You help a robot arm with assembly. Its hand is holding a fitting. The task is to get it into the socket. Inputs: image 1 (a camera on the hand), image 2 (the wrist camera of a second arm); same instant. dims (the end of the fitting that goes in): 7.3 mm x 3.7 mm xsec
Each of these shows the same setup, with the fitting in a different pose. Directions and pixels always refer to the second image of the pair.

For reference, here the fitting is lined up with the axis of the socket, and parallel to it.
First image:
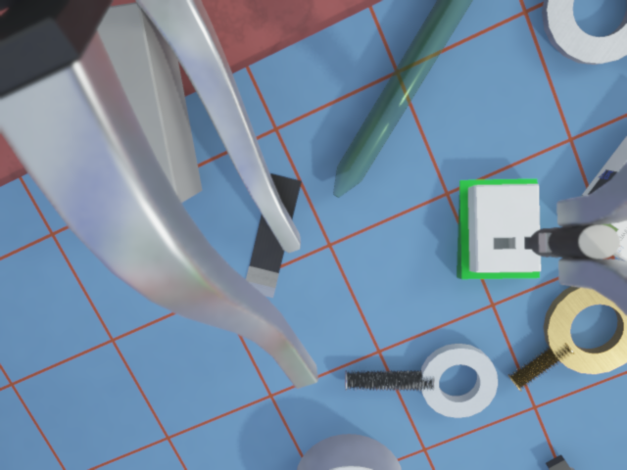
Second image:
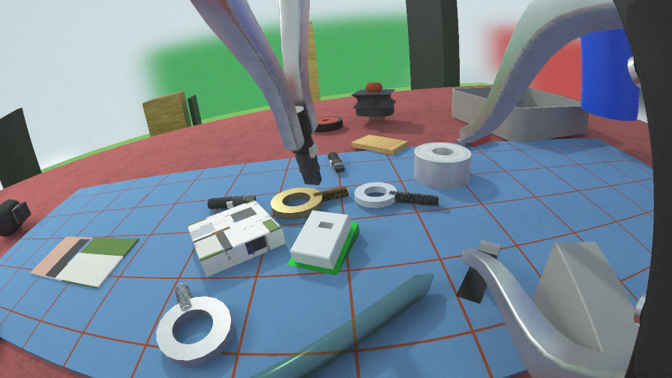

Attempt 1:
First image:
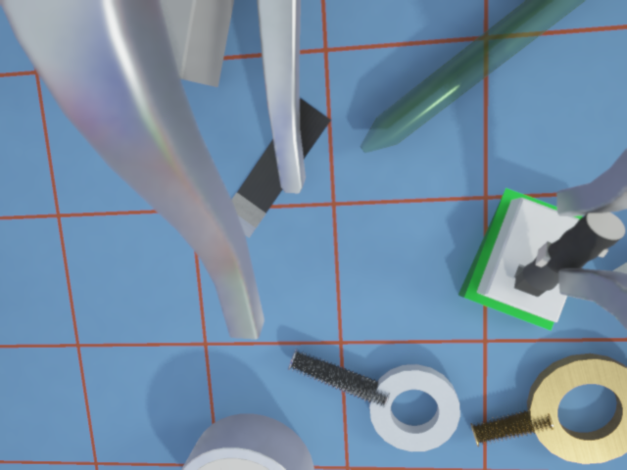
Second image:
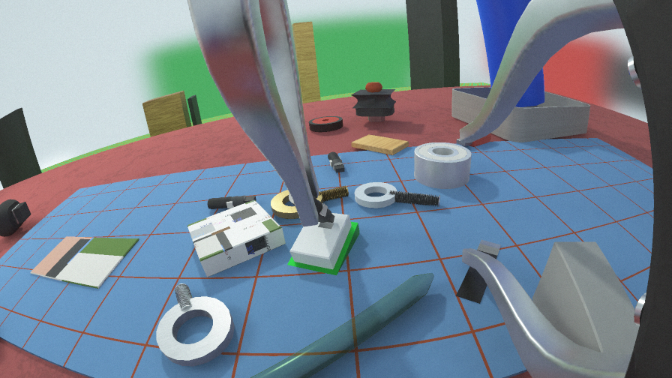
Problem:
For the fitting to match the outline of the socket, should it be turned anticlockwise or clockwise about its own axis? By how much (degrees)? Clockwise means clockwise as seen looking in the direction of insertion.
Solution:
0.0°
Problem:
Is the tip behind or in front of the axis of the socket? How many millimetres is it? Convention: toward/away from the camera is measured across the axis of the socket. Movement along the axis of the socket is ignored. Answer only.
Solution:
Behind, 3.1 mm

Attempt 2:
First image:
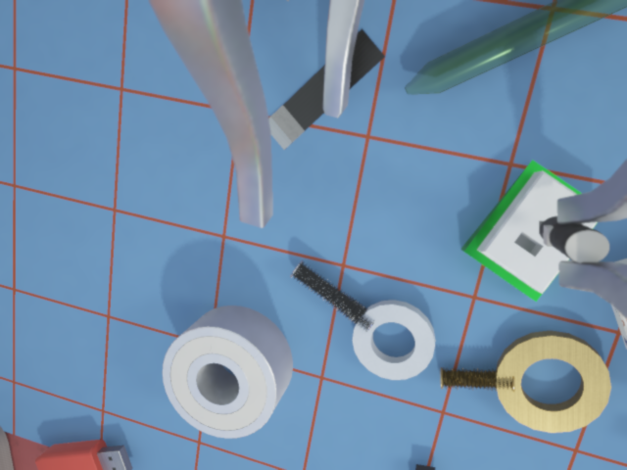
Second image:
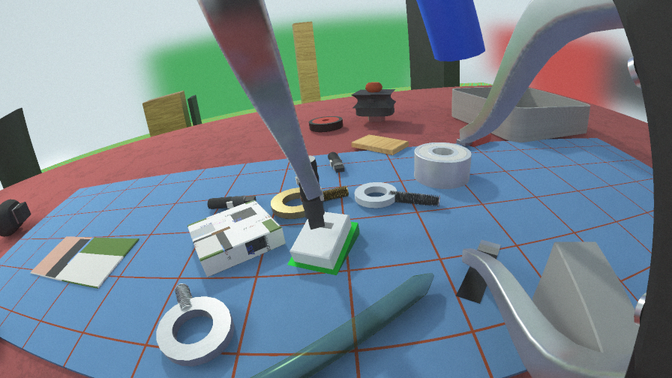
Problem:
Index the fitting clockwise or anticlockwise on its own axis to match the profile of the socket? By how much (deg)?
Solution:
Clockwise, 36.3°
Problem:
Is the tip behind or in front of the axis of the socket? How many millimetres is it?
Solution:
In front, 5.6 mm
